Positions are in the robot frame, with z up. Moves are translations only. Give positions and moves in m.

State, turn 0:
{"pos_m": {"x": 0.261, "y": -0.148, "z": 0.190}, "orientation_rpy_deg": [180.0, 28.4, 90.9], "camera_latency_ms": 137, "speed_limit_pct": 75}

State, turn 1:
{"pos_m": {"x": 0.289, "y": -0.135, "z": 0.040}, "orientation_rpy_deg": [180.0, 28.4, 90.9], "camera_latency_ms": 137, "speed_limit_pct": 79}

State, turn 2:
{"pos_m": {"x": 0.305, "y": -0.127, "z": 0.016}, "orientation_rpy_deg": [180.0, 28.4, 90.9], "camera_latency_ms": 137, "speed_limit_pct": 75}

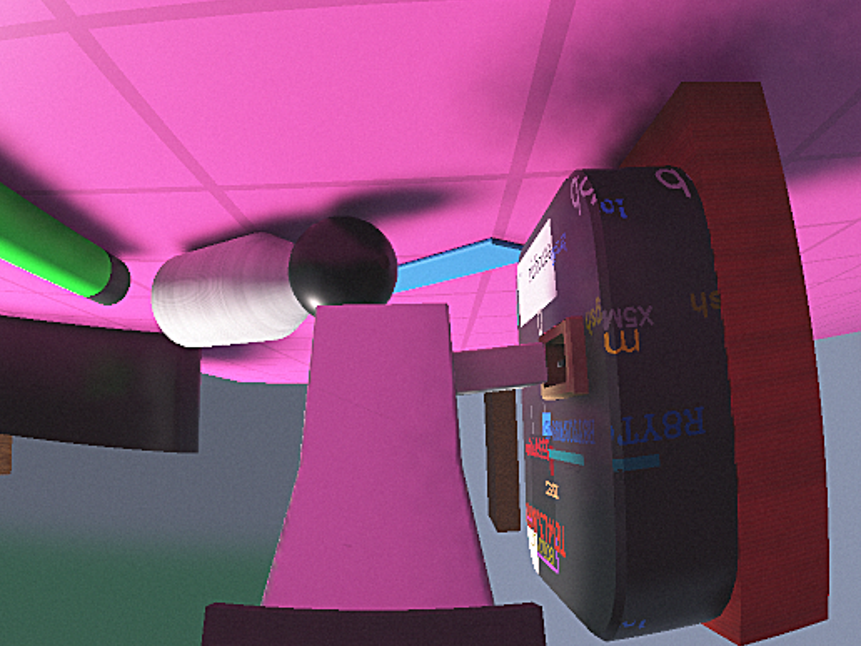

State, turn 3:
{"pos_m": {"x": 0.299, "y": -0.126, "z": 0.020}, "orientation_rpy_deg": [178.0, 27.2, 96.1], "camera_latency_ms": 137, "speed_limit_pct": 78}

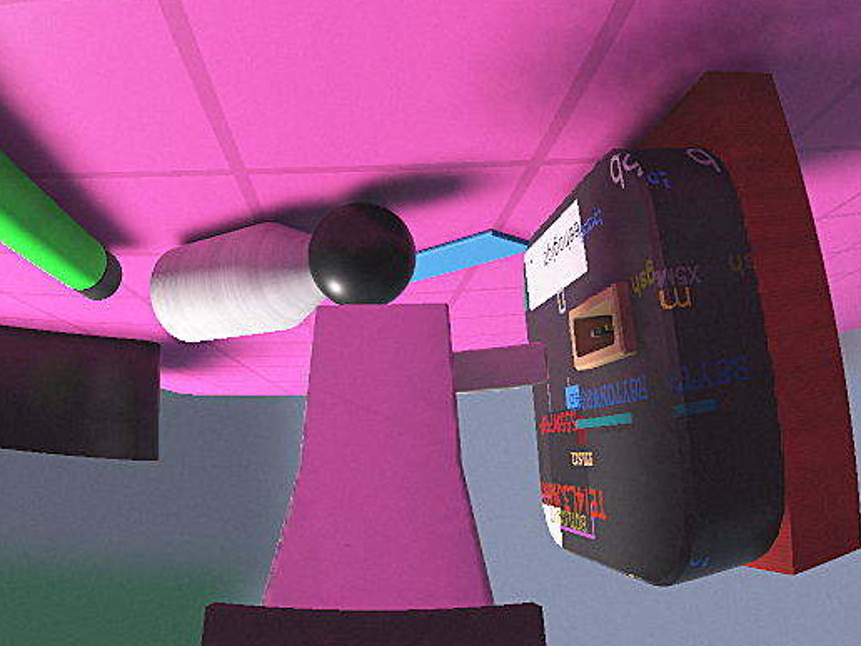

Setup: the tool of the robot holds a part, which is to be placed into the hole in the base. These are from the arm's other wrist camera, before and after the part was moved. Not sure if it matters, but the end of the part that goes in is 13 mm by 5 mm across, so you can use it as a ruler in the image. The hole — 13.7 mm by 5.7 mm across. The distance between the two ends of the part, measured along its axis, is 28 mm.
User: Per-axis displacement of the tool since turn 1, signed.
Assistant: {"x": 0.010, "y": 0.009, "z": -0.020}
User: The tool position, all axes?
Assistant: {"x": 0.299, "y": -0.126, "z": 0.020}
